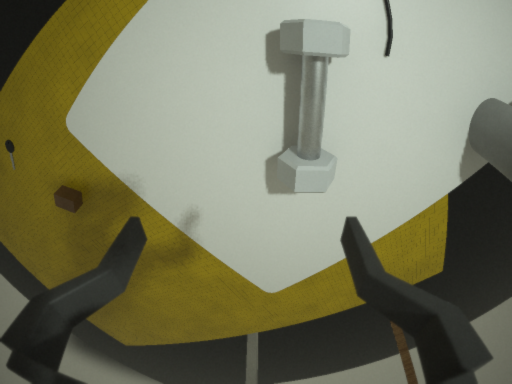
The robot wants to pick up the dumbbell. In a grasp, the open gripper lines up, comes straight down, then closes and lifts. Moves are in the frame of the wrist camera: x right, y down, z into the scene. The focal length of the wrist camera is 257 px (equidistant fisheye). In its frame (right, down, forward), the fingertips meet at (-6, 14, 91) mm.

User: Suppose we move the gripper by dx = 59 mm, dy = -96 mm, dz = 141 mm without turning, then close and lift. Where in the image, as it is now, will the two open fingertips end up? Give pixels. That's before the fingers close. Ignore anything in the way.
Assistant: (273, 104) and (349, 107)

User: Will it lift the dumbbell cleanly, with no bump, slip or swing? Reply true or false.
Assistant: true

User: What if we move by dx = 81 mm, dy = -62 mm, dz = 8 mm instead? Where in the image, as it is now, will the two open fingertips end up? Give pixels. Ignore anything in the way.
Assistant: (343, 81) and (468, 101)

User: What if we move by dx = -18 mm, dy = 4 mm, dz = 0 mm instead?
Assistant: (106, 237) and (295, 242)

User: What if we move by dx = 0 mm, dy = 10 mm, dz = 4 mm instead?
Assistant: (149, 252) and (338, 253)

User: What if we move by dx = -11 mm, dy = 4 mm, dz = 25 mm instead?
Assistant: (144, 229) and (300, 231)
